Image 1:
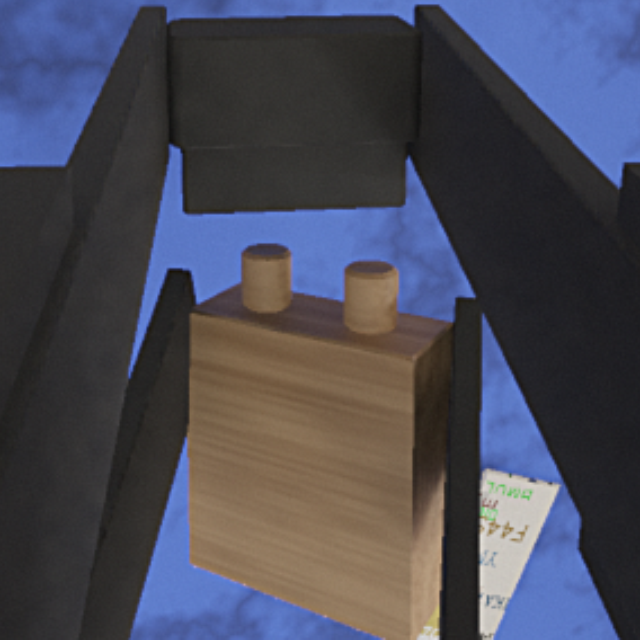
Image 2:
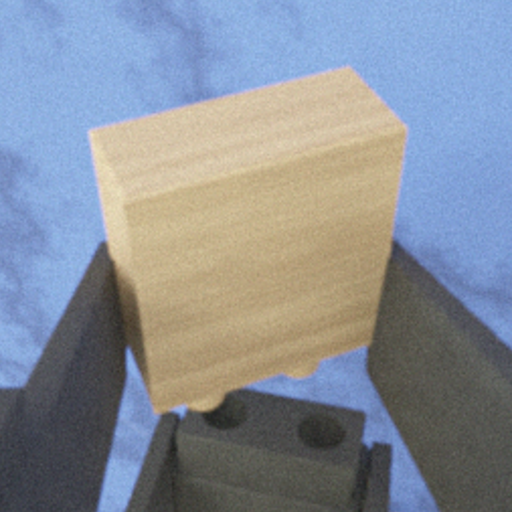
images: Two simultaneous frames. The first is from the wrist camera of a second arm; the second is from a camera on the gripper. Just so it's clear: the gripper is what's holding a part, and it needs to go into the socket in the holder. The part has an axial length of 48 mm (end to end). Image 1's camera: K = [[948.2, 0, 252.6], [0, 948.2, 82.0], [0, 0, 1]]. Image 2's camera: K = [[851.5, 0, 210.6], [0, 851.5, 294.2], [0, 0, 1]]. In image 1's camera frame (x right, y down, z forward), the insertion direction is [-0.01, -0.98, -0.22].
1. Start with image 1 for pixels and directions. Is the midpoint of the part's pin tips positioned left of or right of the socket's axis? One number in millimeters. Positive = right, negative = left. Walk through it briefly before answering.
Tip at [317, 257], socket at [290, 195]
Gap along the axis ≈ 9.4 mm
Pushed straight in, it lands at [317, 194]
Its miss has a component of 27.5 px right
Scale that way ≈ 7.19 px/mm
Offset = 27.5 / 7.19 = 3.8 mm
Final answer: 3.8

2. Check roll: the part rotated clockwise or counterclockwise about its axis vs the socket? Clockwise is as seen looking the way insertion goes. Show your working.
Across its tip, its midline runs from [245, 245] to [395, 270]
Matched to the socket, that would run from [233, 260] to [399, 254]
So it's rolled about 36° counterclockwise
Final answer: Counterclockwise

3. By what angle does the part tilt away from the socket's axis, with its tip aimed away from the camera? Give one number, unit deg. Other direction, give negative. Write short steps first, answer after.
Tip at [317, 257]
30 mm back along its center line: [317, 458]
If it were straight, that would be at [315, 446]
The difference has a component of 12.5 px closer to the camera
At about 4.07 px/mm, that's 12.5 / 4.07 = 3.1 mm
Its back end leans asin(3.1 / 30) = 6° that way, so its tip points farther from the camera
Final answer: 6

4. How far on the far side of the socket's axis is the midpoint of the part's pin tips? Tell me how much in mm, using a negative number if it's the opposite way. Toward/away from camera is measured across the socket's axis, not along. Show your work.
Image 1: tip at [317, 257], socket at [290, 195]
Image 2: tip at [250, 378], socket at [272, 421]
Let g be the gap along the axis, d the offset away from image 1's camera, and s the offset to the right in image 1
s ≈ 3.8 mm
In image 1 it looks 8.7 mm out along the axis: 0.94 g - 0.33 d + 0.01 s = 8.7
In image 2 it looks 6.7 mm out along the axis: 0.66 g + 0.75 d + 0.04 s = 6.7
Solving: g = 9.4 mm, d = 0.5 mm
Final answer: 0.5

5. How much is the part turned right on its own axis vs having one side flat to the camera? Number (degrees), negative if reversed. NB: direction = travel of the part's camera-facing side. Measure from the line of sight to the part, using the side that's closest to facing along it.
-28

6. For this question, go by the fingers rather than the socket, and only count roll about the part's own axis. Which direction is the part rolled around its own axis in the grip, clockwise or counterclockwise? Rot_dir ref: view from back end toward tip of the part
Counterclockwise
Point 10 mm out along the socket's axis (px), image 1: [289, 262]
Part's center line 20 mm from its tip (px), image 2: [249, 291]
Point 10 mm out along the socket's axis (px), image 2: [273, 379]
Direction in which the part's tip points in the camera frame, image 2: [0.04, 0.69, 0.72]
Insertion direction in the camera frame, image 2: [0.02, 0.76, 0.65]
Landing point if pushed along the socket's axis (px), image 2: [249, 417]

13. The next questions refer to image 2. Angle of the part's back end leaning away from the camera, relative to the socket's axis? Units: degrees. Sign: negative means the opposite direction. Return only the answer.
-6

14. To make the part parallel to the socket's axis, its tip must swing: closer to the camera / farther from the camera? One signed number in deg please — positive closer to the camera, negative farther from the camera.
6

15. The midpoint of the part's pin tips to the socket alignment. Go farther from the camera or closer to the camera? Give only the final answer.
Closer

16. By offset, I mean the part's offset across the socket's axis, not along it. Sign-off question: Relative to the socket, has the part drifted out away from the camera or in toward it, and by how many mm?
Out away from the camera, 0.8 mm

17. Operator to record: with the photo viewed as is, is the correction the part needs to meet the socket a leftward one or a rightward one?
Rightward
